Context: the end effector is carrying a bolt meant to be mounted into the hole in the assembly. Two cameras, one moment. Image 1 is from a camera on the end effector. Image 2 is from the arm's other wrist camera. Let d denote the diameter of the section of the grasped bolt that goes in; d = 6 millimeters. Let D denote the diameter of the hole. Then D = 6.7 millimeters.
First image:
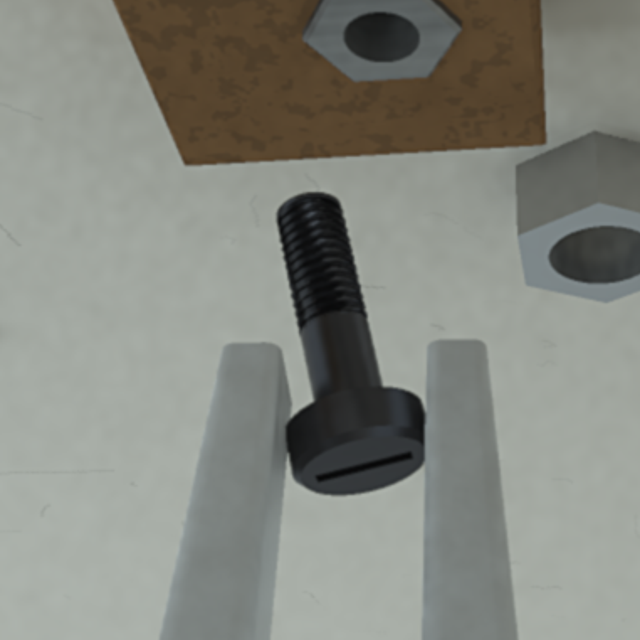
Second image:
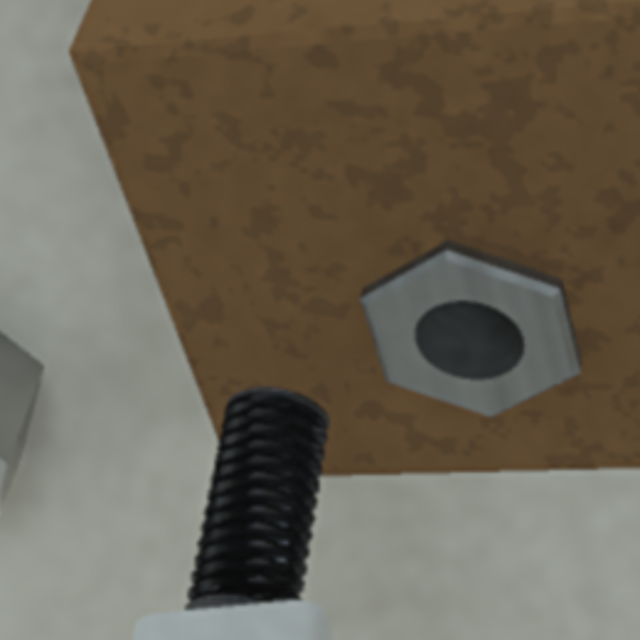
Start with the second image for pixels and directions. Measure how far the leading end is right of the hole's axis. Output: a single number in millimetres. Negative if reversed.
-10
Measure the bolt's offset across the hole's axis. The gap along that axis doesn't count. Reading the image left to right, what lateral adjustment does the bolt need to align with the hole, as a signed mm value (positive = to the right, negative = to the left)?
+10 mm
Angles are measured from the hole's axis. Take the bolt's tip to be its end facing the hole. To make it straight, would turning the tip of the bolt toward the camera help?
No
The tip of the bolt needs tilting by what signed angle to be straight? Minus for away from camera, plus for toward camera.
-12°
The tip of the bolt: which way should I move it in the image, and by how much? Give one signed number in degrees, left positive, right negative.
-4°
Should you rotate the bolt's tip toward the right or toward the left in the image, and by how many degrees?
Toward the right, 4°
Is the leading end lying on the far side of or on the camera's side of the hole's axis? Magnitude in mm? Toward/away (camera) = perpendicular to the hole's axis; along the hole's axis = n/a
camera's side, 4 mm
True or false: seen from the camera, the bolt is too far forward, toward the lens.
True
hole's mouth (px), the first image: (381, 37)
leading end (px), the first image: (308, 210)
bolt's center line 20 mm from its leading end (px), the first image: (352, 412)
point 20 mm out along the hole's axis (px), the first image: (376, 232)
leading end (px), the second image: (278, 412)
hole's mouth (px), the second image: (469, 340)
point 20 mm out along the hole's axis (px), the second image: (420, 610)
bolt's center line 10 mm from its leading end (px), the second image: (247, 581)
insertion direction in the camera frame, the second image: [0.19, -0.62, 0.76]
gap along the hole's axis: 12 mm
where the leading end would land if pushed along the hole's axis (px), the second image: (319, 258)
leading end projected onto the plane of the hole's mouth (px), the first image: (314, 97)
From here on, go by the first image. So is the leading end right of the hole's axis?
no
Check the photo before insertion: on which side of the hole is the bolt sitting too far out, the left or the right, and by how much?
The left, 6 mm
